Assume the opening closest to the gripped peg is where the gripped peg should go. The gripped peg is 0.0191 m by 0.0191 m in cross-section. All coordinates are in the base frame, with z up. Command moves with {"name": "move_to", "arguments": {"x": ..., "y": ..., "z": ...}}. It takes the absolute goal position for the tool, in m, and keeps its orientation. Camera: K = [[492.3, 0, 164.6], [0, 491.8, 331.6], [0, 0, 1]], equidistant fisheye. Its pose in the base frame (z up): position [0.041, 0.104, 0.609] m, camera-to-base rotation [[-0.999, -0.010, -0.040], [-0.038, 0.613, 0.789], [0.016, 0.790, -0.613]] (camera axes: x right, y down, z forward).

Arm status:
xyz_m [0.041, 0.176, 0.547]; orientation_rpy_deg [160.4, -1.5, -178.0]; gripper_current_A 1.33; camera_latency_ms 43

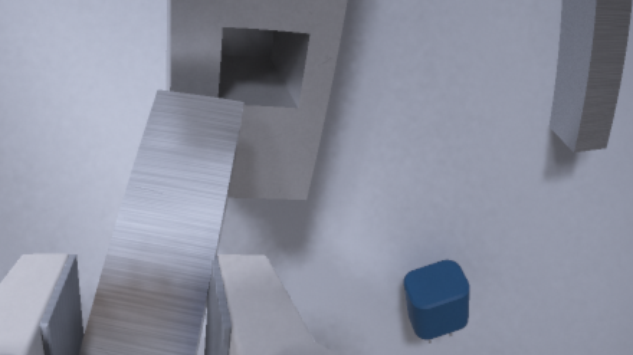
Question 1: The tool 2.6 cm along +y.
{"name": "move_to", "arguments": {"x": 0.041, "y": 0.202, "z": 0.547}}
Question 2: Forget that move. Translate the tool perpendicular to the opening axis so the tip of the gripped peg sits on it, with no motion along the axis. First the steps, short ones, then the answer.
Now at [0.041, 0.176, 0.547]
Move by [-0.014, -0.013, 0.000]
x: 0.041 - 0.014 = 0.027
y: 0.176 - 0.013 = 0.163
z: 0.547 + 0.000 = 0.547
=> {"name": "move_to", "arguments": {"x": 0.027, "y": 0.163, "z": 0.547}}
